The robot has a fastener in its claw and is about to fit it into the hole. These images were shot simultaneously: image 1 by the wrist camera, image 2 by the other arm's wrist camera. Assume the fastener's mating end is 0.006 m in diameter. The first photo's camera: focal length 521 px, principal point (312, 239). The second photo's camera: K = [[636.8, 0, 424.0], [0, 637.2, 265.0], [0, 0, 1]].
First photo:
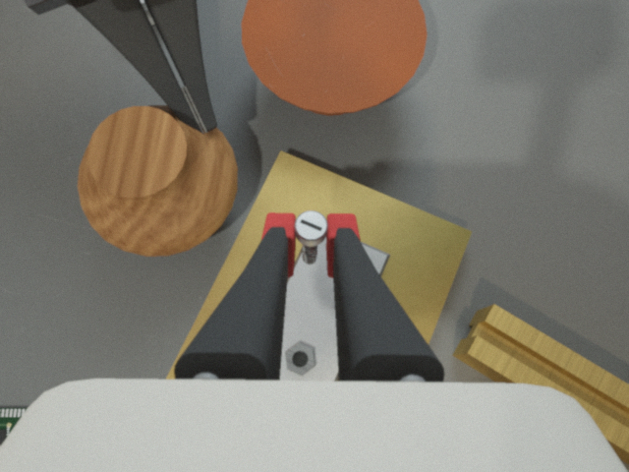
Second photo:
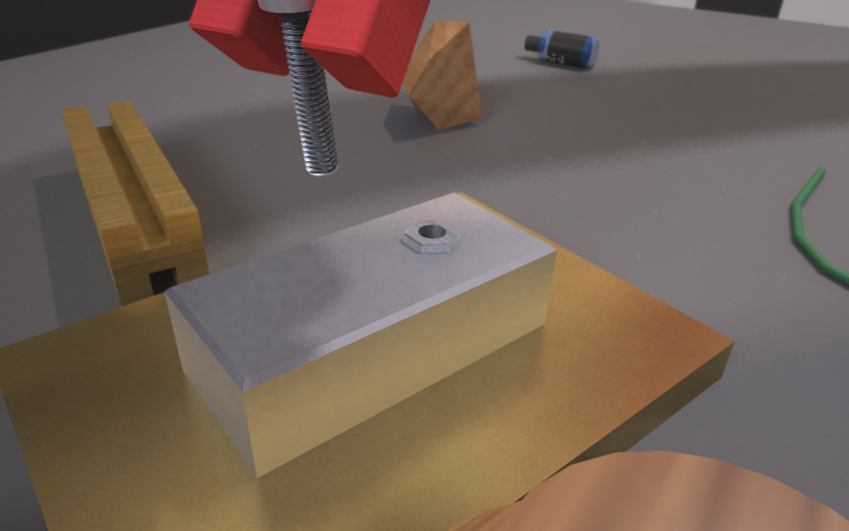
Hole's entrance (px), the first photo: (300, 358)
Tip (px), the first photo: (309, 258)
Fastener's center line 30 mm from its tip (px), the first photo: (310, 230)
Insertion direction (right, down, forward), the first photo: [0.00, 0.25, 0.97]
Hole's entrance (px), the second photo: (432, 231)
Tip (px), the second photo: (322, 168)
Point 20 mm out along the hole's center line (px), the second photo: (435, 157)
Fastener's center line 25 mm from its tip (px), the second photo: (300, 28)
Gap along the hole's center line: 30.7 mm
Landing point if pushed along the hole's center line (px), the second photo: (330, 306)
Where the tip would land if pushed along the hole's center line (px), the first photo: (309, 272)

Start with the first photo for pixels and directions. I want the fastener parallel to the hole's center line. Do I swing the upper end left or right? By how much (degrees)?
Left, 1°

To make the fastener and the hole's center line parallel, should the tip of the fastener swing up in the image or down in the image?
Up

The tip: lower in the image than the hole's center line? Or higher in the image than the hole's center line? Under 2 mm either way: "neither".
Higher

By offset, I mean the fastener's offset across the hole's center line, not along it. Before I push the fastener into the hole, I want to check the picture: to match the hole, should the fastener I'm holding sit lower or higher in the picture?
lower

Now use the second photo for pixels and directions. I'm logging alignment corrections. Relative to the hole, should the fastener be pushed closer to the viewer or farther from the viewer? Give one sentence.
It should be pushed farther from the viewer.

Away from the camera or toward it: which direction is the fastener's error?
Toward the camera.
